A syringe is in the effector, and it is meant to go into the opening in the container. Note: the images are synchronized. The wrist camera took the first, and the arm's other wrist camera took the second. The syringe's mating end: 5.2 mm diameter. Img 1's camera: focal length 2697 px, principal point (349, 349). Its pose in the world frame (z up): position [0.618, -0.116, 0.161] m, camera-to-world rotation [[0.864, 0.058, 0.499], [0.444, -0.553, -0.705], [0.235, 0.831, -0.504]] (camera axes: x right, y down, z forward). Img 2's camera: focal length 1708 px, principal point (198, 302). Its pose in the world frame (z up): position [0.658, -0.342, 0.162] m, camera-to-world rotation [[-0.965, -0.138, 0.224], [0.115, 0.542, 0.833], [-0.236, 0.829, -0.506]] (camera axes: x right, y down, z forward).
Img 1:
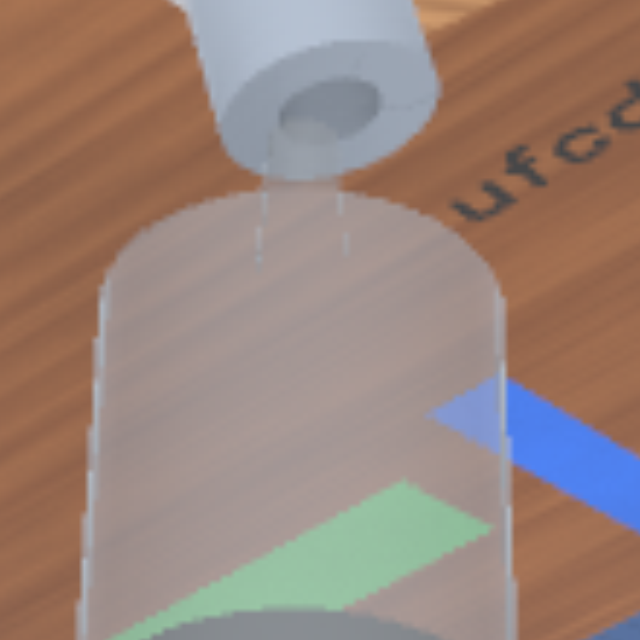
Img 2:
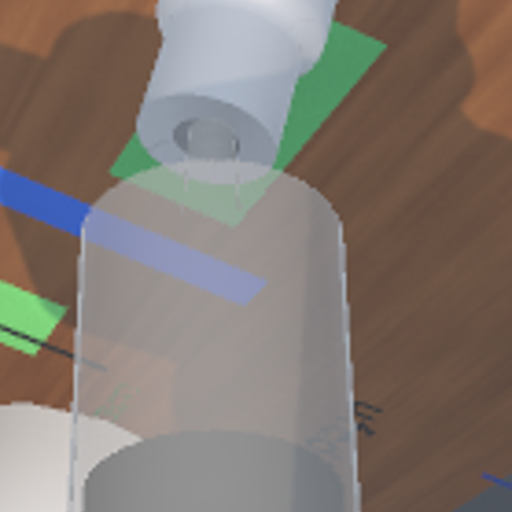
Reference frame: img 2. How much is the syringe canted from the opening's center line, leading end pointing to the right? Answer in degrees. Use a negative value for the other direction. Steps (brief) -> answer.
Leading end at (211, 133)
30 mm back along its center line: (212, 417)
If it were straight, that would be at (125, 420)
The difference has a component of 82.0 px to the right
At about 12.39 px/mm, that's 82.0 / 12.39 = 6.6 mm
Its tail end leans asin(6.6 / 30) = 13° that way, so its leading end points to the left
Answer: -13
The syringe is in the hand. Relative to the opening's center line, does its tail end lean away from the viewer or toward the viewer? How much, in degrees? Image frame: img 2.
toward, 6°
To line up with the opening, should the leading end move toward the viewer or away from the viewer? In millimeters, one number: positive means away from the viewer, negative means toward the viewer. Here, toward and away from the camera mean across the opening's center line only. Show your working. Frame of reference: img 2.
Img 2: leading end at (211, 133), opening at (205, 141)
Img 1: leading end at (303, 141), opening at (330, 111)
Let g be the gap along the axis, d the offset away from img 2's camera, and s the offset to the right in img 2
s ≈ 0.3 mm
In img 2 it looks -0.8 mm out along the axis: 0.81 g + 0.58 d = -0.8
In img 1 it looks 1.2 mm out along the axis: 0.82 g - 0.35 d - 0.46 s = 1.2
Solving: g = 0.7 mm, d = -2.3 mm
Answer: 2.3
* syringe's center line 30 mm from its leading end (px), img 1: (297, 583)
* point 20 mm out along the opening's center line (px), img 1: (415, 399)
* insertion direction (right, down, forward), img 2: [0.24, -0.83, 0.51]
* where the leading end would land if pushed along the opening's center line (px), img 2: (213, 127)
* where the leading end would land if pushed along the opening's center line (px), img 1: (300, 132)
